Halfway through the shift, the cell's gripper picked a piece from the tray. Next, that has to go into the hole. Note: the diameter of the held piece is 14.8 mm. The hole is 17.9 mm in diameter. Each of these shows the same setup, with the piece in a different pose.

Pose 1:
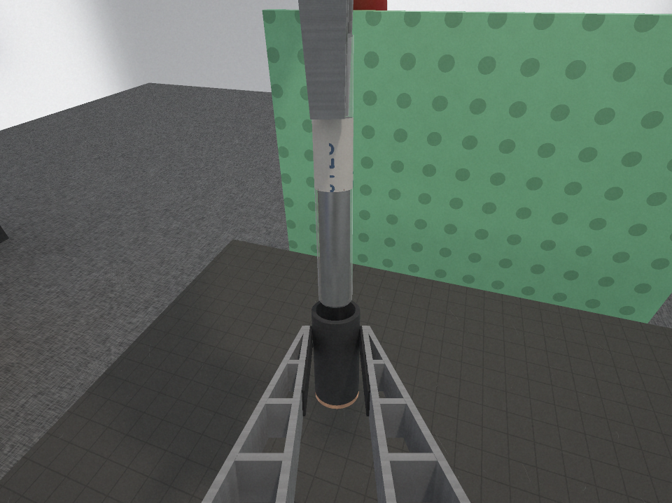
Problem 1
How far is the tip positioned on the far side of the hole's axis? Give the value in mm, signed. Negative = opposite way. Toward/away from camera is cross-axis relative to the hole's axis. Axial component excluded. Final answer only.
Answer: 0.0

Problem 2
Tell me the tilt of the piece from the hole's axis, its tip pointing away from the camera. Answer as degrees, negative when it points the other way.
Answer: 0.0

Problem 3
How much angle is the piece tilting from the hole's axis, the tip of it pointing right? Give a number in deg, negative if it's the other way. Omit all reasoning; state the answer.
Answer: 0.0

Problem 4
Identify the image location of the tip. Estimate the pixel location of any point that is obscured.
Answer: [335, 299]

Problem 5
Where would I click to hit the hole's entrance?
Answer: [335, 309]

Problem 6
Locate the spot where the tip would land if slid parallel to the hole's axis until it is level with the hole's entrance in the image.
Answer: [335, 309]

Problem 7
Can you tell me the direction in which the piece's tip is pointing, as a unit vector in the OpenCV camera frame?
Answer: [0.01, 0.92, 0.40]

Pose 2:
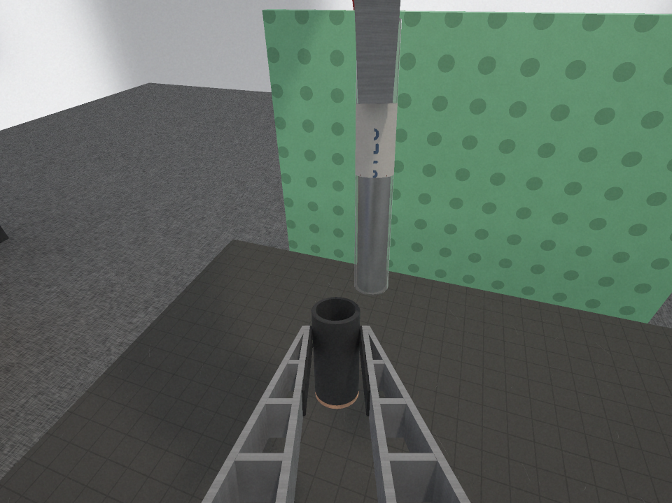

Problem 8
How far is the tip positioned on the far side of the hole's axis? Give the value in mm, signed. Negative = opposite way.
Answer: 3.2

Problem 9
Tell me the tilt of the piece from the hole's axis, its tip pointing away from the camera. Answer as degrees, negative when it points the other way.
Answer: 0.0

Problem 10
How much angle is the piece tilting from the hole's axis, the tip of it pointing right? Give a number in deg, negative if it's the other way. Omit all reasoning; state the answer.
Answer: 0.0

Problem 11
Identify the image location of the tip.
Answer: [371, 287]

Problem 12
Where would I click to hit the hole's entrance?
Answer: [335, 309]

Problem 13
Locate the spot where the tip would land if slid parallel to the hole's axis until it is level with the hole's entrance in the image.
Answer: [370, 305]

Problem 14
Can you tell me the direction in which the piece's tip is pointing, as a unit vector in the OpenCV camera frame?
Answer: [0.01, 0.92, 0.40]

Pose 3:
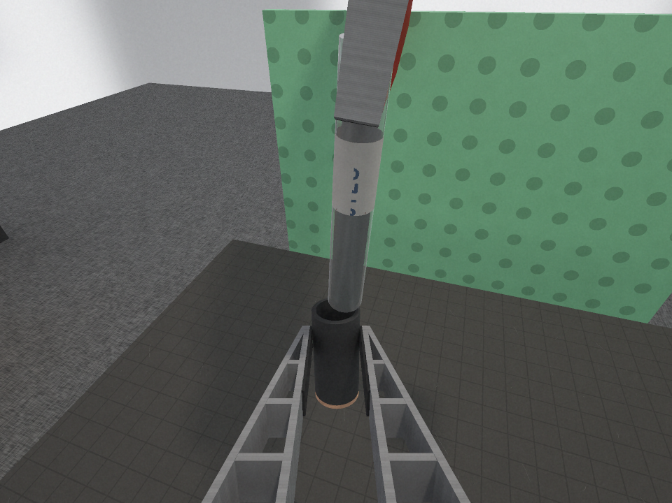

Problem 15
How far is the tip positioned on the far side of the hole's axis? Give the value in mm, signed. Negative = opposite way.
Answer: -1.1

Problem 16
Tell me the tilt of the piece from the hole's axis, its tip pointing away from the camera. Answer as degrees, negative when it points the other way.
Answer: 16.7

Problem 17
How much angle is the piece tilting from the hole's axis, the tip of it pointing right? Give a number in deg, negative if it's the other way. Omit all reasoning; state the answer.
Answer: -3.3

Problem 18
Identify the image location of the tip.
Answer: [344, 300]

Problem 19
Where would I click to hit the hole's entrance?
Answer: [335, 309]

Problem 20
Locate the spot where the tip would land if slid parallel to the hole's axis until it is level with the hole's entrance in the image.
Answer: [344, 310]

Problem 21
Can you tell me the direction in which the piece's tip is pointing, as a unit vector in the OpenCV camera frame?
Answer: [-0.04, 0.76, 0.65]

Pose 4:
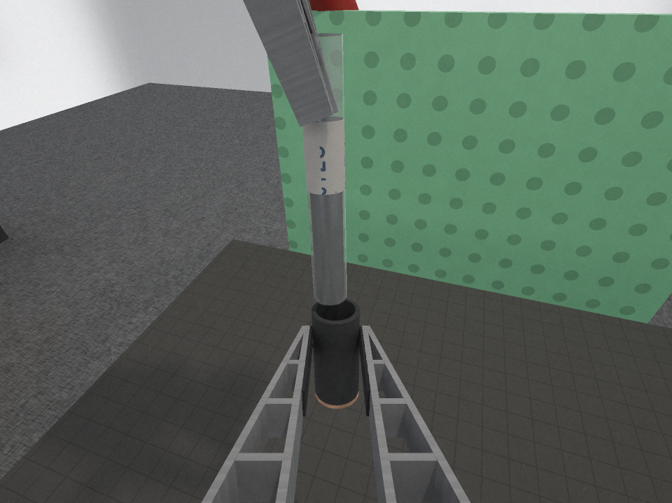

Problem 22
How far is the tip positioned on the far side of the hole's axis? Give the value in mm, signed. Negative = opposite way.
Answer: 2.4

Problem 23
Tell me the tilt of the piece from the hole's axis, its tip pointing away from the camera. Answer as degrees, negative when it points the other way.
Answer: 3.9

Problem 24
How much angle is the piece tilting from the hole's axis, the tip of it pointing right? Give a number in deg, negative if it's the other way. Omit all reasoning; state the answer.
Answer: 0.9

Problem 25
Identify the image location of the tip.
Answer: [330, 297]

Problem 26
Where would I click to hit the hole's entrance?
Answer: [335, 309]

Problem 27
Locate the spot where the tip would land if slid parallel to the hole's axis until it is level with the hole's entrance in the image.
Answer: [330, 306]

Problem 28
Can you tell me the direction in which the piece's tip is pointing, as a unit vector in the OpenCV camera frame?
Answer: [0.03, 0.89, 0.46]

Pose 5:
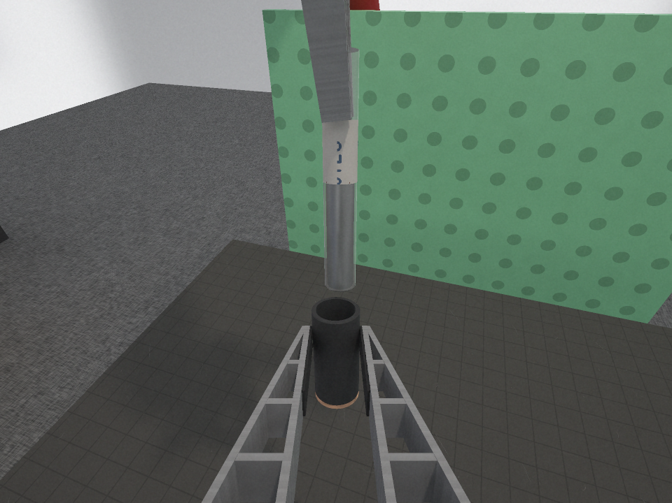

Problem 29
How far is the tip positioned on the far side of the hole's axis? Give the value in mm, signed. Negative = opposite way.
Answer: 15.9

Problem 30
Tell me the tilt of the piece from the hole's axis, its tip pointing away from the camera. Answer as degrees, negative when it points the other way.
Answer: -3.1

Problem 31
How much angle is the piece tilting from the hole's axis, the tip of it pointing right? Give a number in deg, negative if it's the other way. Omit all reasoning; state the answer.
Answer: -0.6

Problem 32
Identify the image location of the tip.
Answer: [340, 285]

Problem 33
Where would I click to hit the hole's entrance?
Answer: [335, 309]

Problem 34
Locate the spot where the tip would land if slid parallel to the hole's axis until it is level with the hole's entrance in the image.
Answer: [340, 291]

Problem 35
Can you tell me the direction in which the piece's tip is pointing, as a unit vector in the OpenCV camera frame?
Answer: [0.00, 0.94, 0.35]

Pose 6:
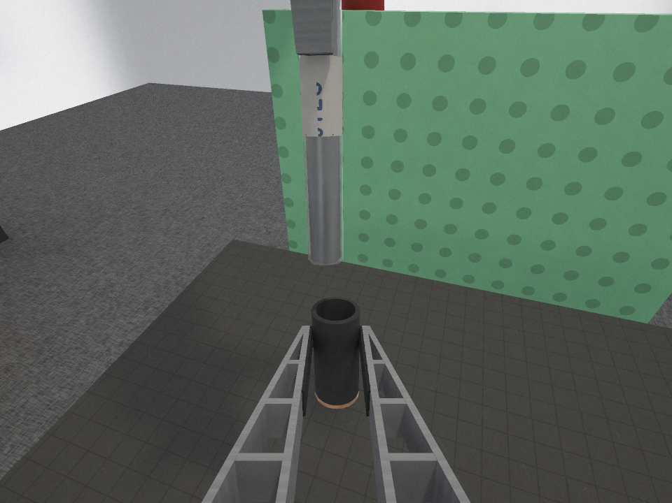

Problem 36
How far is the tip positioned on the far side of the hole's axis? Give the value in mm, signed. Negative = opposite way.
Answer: 0.7

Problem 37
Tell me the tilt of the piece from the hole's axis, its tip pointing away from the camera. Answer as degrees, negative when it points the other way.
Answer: -1.9

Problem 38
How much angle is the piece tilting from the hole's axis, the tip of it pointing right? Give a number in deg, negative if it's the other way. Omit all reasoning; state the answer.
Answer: 0.0

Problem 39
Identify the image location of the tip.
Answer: [325, 260]

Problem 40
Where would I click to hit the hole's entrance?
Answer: [335, 309]

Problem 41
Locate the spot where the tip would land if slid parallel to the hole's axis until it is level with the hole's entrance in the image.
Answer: [327, 308]

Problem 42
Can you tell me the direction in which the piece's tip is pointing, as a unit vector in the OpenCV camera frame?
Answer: [0.01, 0.93, 0.37]

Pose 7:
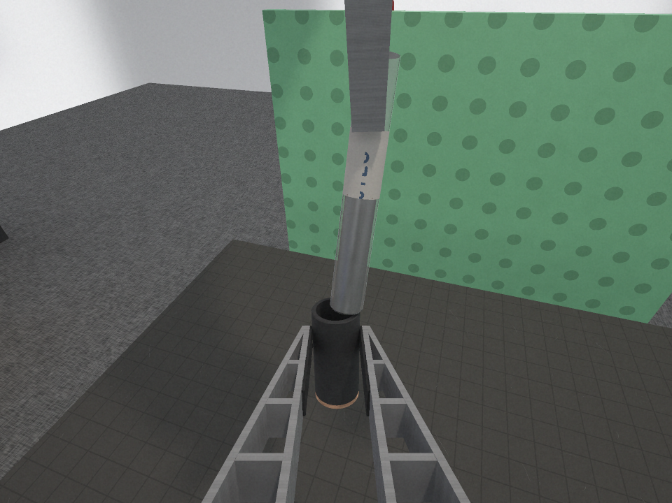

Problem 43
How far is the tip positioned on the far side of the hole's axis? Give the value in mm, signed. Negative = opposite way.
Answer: -0.4

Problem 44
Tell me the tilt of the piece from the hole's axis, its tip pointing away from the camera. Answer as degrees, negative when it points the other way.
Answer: -4.6

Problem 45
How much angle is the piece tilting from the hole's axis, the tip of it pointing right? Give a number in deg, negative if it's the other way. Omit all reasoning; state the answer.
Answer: -6.9

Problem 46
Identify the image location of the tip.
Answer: [346, 307]

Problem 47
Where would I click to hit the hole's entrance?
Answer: [335, 309]

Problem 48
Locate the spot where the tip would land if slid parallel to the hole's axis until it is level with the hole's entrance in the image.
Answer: [346, 309]

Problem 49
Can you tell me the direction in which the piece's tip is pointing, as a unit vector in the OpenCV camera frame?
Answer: [-0.11, 0.94, 0.33]

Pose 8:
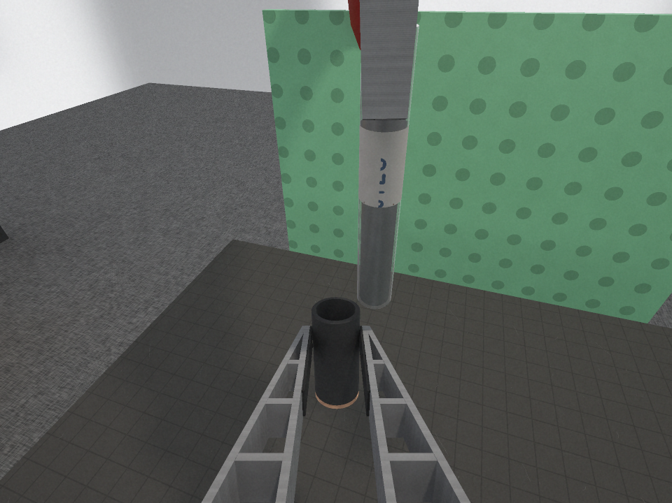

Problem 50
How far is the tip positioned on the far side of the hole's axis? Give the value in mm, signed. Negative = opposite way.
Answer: -1.0

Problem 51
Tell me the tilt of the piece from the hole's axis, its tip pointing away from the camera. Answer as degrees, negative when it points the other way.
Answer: 15.0

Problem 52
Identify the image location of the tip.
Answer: [373, 297]

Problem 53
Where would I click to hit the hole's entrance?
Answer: [335, 309]

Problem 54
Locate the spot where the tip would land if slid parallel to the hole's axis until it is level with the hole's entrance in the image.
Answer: [373, 311]

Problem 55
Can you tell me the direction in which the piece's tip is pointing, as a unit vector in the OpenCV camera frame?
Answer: [0.02, 0.78, 0.63]
